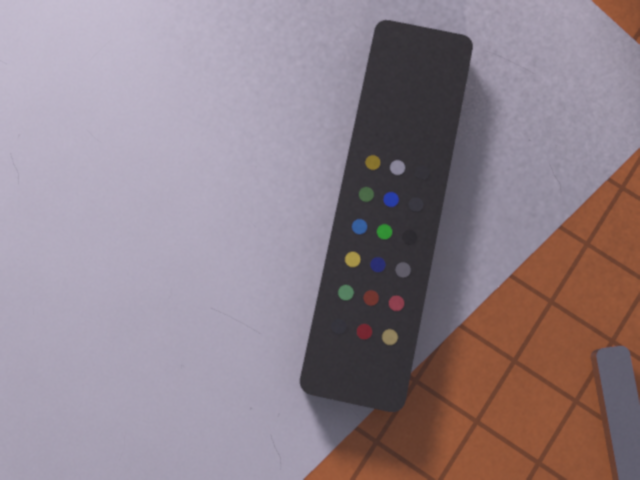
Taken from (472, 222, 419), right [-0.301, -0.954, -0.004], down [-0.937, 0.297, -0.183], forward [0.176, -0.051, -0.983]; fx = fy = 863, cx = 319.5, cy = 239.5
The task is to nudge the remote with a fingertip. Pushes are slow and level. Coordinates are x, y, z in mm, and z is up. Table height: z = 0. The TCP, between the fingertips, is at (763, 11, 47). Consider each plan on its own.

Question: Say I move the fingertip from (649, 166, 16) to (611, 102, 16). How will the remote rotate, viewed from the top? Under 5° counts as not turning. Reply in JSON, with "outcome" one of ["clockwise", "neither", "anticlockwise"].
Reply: {"outcome": "clockwise"}

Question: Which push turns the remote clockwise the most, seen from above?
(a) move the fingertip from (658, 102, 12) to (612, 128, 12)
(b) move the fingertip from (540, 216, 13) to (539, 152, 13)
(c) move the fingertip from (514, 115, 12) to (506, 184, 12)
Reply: (c)

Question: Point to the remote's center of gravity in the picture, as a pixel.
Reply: (387, 212)

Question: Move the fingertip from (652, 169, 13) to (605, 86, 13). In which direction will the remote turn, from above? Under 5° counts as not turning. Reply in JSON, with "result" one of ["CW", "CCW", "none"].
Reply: {"result": "CW"}

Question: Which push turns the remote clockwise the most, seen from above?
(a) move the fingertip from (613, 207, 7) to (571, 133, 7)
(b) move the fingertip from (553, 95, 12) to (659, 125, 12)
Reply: (a)
